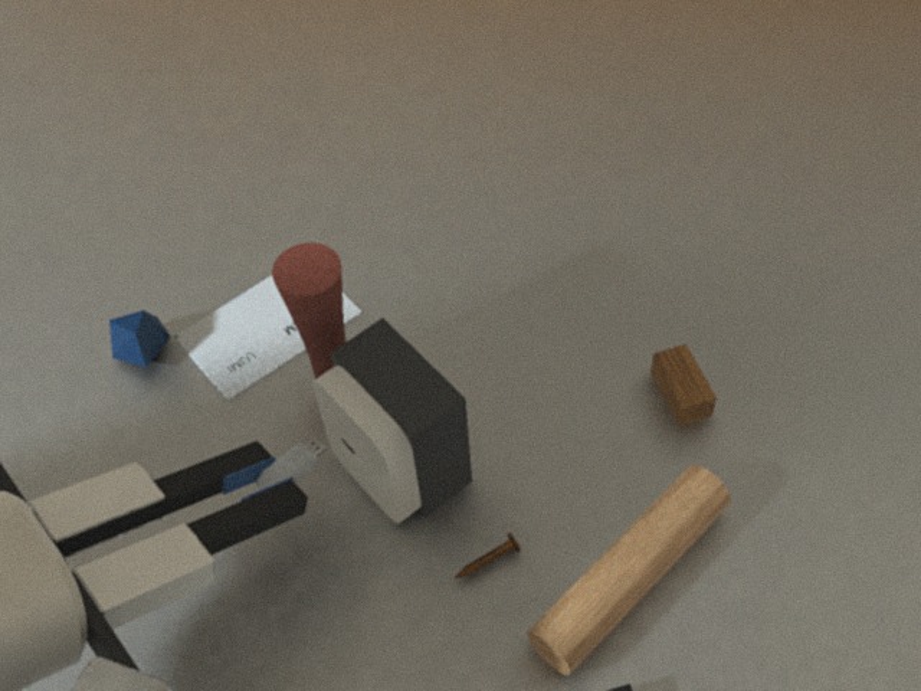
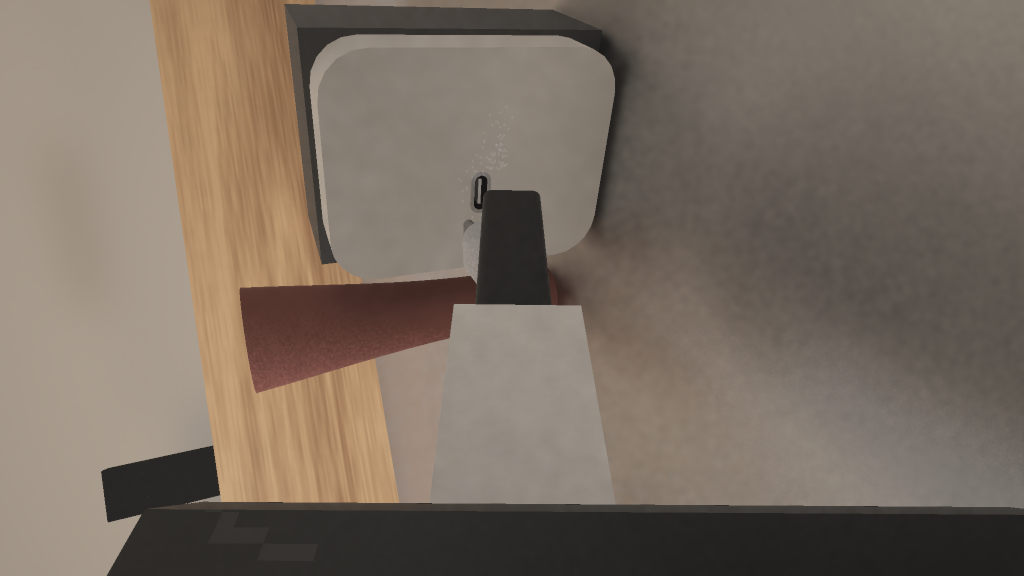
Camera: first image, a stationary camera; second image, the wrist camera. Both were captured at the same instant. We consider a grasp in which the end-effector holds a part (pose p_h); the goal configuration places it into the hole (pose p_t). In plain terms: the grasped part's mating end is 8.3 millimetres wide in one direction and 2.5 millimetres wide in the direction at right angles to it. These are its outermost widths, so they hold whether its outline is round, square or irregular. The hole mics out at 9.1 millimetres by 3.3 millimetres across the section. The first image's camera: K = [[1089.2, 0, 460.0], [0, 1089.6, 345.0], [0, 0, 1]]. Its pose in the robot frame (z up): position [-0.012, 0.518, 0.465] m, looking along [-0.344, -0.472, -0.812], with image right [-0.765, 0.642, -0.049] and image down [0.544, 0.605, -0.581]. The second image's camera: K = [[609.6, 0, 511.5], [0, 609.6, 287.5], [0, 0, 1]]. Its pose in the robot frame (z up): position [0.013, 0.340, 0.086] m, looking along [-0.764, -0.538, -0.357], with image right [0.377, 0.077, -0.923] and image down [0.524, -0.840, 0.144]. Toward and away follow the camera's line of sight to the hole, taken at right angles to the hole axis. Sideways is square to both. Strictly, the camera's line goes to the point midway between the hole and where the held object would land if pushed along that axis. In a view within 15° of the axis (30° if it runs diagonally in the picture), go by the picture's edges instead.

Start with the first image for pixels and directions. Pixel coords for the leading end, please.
[321, 442]
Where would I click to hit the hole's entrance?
[348, 446]
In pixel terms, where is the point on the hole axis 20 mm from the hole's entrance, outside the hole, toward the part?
[313, 471]
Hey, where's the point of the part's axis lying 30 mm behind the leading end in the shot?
[269, 484]
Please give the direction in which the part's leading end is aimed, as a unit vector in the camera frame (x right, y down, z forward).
[0.73, -0.59, 0.35]
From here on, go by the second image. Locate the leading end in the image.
[468, 235]
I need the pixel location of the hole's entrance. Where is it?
[480, 192]
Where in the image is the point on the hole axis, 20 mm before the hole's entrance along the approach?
[510, 228]
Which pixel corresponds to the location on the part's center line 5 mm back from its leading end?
[475, 243]
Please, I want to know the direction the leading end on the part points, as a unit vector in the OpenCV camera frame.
[-0.40, -0.48, 0.78]
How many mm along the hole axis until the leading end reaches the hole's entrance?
10 mm
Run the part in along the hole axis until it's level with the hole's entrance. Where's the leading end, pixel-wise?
[456, 217]
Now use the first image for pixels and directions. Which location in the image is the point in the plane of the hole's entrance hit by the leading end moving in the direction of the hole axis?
[338, 430]
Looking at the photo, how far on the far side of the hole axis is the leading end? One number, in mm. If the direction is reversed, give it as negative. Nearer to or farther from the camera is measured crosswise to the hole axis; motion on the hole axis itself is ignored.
-2
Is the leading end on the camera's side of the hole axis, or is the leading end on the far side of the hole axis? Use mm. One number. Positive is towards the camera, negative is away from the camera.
2
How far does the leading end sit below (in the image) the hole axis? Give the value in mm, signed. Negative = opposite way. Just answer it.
-8
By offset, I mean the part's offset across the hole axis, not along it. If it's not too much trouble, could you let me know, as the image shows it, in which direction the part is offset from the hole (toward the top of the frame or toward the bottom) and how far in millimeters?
Toward the top of the frame, 8 mm
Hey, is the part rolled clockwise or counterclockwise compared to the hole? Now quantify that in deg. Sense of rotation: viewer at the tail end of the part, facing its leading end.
counterclockwise, 3.5°
